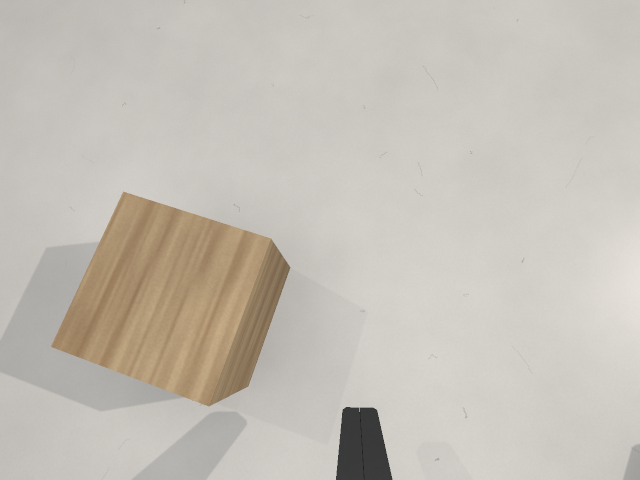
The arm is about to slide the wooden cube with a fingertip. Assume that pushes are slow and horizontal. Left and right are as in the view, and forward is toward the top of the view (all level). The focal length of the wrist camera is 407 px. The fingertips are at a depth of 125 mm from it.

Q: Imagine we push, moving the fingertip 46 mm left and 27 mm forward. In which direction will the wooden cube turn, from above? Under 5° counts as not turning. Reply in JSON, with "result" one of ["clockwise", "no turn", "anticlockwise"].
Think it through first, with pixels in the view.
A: The push goes from [359, 413] to [217, 322].
In the view, it goes mostly left.
The center of mass is at [192, 299]. Projected to the push's height, it's at [172, 294].
The push's line passes through the center of mass.
Pushing left, through the center of mass, slides it with almost no turn.
Answer: {"result": "no turn"}
